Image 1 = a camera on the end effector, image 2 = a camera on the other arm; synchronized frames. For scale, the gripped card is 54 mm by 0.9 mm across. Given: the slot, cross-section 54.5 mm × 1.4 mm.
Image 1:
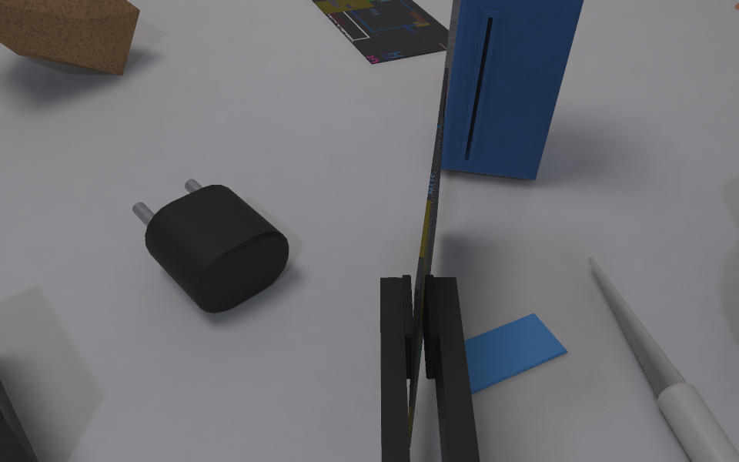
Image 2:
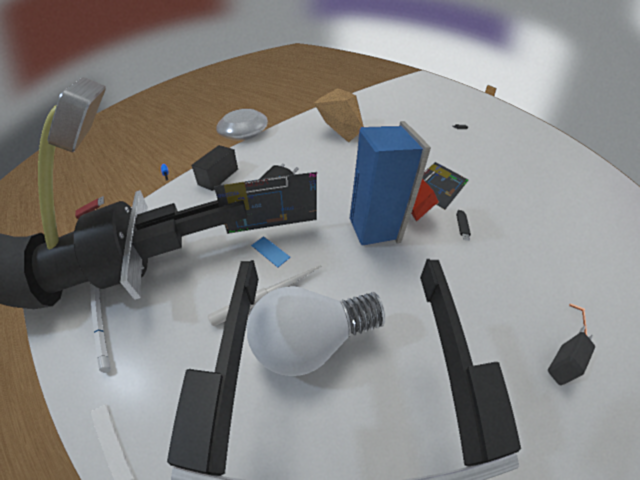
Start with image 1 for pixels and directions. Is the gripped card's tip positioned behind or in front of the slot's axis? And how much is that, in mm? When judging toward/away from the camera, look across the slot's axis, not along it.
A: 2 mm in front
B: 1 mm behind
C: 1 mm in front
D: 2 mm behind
D
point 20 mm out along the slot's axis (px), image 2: (332, 201)

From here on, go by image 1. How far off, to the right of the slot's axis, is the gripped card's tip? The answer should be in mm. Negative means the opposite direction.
-10

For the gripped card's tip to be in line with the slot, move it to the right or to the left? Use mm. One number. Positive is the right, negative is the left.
+10

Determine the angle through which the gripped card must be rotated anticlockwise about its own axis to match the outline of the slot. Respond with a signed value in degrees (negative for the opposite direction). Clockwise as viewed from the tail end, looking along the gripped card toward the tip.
-3

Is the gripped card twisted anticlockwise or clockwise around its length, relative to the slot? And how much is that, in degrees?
anticlockwise, 3 deg
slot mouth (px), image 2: (353, 198)
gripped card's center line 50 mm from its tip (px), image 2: (260, 205)
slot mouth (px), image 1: (477, 95)
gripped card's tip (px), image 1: (441, 148)
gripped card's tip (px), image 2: (316, 197)
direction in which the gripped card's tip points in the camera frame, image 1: [0.15, -0.65, 0.74]
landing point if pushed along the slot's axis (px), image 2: (350, 192)
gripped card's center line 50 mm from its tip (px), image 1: (427, 259)
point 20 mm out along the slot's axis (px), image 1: (475, 126)
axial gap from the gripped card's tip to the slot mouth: 31 mm
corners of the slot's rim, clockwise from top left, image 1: (488, 20), (492, 20), (468, 158), (464, 157)

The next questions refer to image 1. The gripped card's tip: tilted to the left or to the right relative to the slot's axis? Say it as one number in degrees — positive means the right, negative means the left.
0
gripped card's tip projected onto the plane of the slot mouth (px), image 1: (447, 97)

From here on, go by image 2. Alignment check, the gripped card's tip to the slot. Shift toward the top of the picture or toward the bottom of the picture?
down

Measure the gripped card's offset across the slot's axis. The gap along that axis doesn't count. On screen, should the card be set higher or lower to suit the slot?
lower
